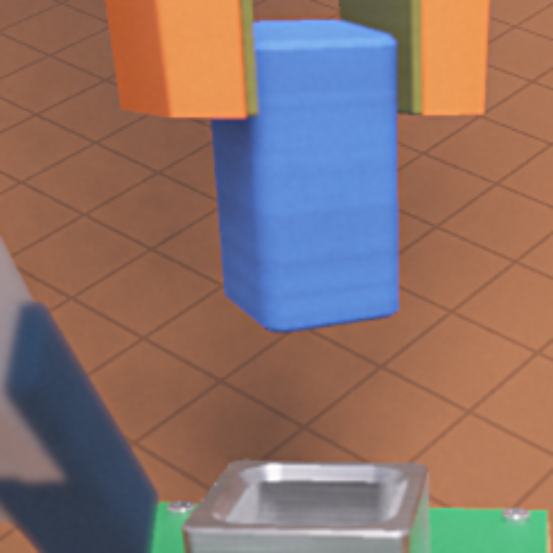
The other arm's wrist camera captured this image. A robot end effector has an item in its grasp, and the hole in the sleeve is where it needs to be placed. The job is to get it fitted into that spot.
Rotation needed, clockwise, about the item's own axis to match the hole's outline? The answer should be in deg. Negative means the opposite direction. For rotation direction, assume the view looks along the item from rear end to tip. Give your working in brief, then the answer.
Across its tip, its midline runs from (248, 314) to (371, 297)
Matched to the hole, that would run from (245, 303) to (376, 308)
So it's rolled about 32° counterclockwise
Final answer: 32

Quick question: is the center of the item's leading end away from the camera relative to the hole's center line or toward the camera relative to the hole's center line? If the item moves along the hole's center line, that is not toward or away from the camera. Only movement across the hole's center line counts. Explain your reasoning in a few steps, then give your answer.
Tip at (311, 305), hole at (313, 493)
Gap along the axis ≈ 26.8 mm
Pushed straight in, it lands at (319, 484)
Its miss has a component of 8.4 px away from the camera
Scale that way ≈ 2.17 px/mm
Offset = 8.4 / 2.17 = 3.9 mm
Final answer: away

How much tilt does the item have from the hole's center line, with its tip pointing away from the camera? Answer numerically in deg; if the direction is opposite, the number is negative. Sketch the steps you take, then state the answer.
If it were straight, the item would be seen about 79° from end-on
It's seen about 72° from end-on
Its rear end leans 79 - 72 = 7° toward the camera, so its tip points away from the camera
Final answer: 7
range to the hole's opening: 18.8 cm
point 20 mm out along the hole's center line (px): (307, 359)
